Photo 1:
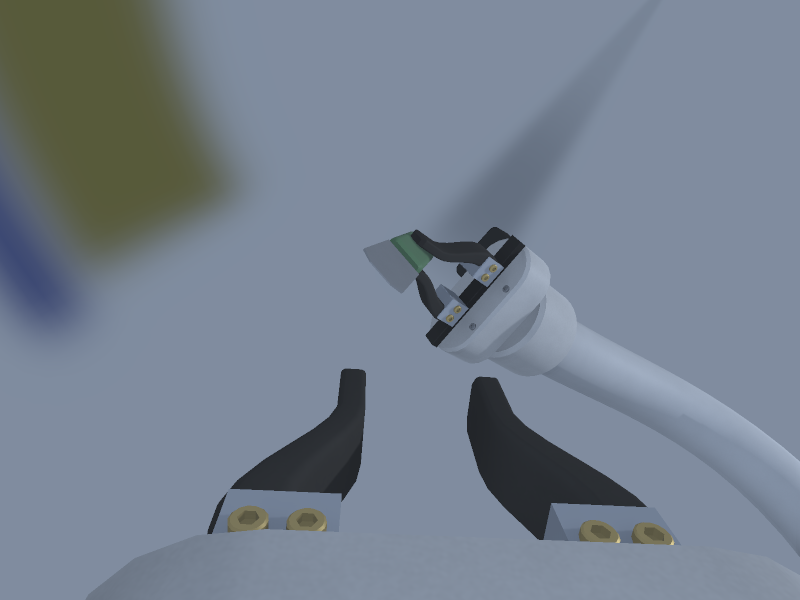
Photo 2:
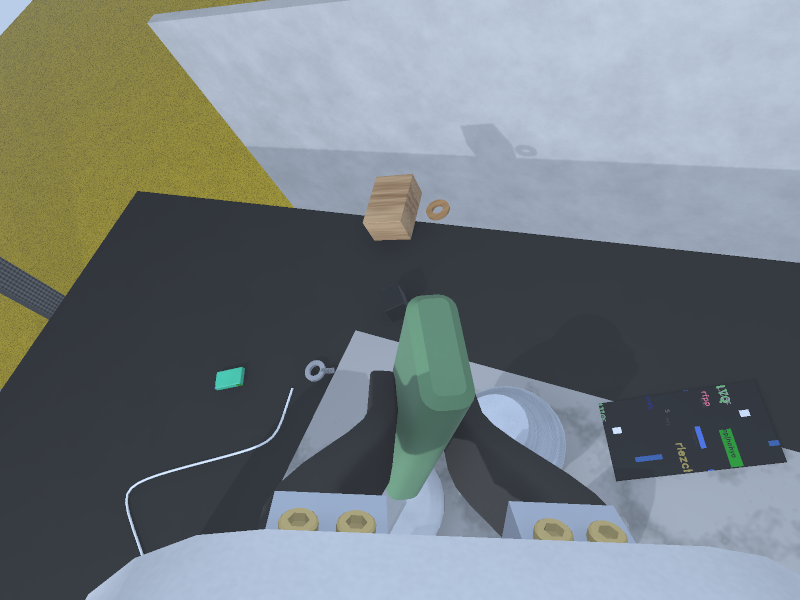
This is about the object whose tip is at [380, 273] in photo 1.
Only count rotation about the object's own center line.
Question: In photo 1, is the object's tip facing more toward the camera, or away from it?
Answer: toward
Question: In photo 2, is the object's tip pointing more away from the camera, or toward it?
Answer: away
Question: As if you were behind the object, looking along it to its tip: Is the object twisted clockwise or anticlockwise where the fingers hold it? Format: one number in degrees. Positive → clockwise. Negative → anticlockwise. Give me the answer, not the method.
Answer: -9.1
